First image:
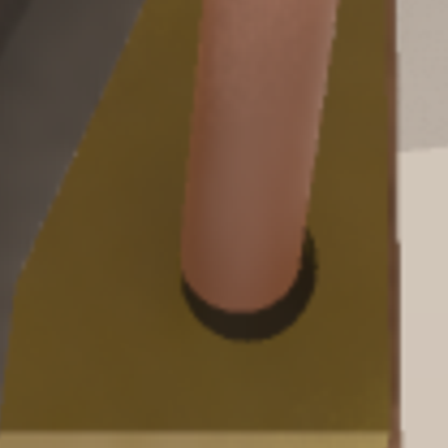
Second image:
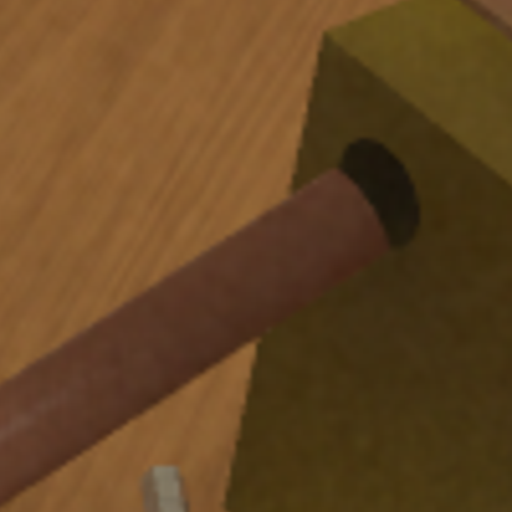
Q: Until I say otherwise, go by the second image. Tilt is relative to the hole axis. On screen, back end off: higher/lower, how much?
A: Lower, 9°
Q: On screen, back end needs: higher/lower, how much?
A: Higher, 9°
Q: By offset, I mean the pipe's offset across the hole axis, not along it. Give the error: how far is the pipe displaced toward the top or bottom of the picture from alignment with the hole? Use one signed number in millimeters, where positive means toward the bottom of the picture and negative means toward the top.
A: +1 mm
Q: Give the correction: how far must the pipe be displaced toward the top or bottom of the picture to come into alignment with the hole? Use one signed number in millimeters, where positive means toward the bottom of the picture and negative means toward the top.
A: -1 mm
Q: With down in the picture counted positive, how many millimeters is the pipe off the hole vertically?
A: 1 mm
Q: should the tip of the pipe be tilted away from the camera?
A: yes
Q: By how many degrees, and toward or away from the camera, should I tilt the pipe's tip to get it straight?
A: 20 degrees, away from the camera.
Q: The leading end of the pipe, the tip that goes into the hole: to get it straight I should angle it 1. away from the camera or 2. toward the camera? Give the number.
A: 1
